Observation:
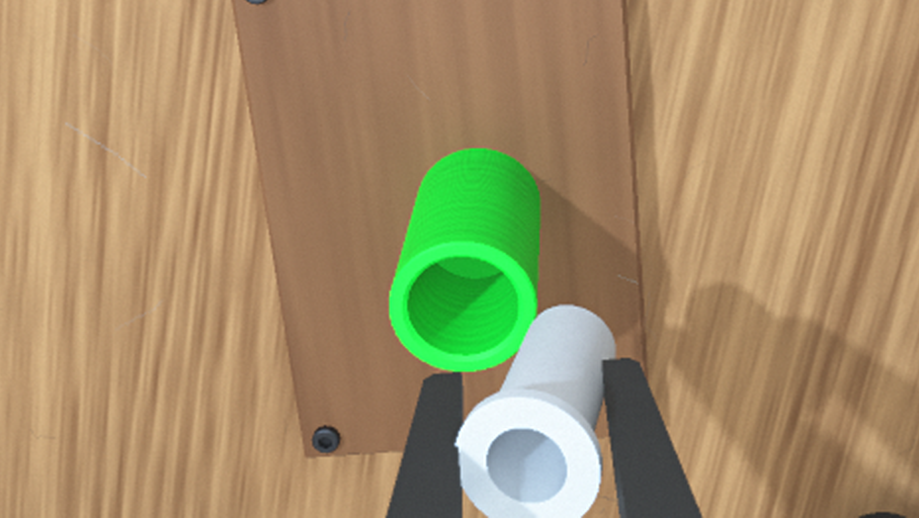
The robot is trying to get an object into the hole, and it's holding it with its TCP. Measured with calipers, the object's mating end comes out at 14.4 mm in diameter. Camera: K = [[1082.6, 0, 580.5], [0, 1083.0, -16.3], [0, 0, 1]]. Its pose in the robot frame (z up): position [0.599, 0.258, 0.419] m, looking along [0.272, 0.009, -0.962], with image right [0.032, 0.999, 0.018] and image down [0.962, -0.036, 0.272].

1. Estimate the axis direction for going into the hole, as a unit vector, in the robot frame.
[0.00, 0.00, -1.00]

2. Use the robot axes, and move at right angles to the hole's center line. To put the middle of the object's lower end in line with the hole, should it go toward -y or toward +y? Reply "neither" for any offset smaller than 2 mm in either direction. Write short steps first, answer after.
Move to the right ≈ -17.6 mm, along [0.11, 0.99, 0.00]
Move away from the viewer ≈ -0.8 mm, along [0.99, -0.11, 0.00]
y: -17.6 × 0.99 + -0.8 × -0.11 = -17.3 mm
=> -y

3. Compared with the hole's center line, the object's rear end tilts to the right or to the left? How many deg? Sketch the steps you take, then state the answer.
Tip at (570, 347)
30 mm back along its center line: (526, 464)
If it were straight, that would be at (572, 485)
The difference has a component of 47.1 px to the left
At about 7.68 px/mm, that's 47.1 / 7.68 = 6.1 mm
Its rear end leans asin(6.1 / 30) = 12° that way, so its tip points to the right
=> 12° left

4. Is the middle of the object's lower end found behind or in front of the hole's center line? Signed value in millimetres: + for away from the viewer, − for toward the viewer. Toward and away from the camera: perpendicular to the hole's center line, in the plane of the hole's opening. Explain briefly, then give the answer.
Tip at (570, 347), hole at (462, 309)
Gap along the axis ≈ 7.7 mm
Pushed straight in, it lands at (570, 320)
Its miss has a component of 4.5 px away from the viewer
Scale that way ≈ 5.39 px/mm
Offset = 4.5 / 5.39 = 0.8 mm
=> 0.8

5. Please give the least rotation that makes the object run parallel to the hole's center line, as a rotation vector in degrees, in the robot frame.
[-11, 5, 0]

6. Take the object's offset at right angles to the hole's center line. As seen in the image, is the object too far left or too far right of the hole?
Too far right

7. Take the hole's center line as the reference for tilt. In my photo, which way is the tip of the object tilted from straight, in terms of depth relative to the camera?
Away from the camera

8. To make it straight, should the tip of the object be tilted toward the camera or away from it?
The tip should be tilted 4° toward the camera.
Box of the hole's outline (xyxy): [406, 259, 519, 358]
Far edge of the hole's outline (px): (460, 358)
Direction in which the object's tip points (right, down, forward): [0.18, -0.18, 0.97]
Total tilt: 13°
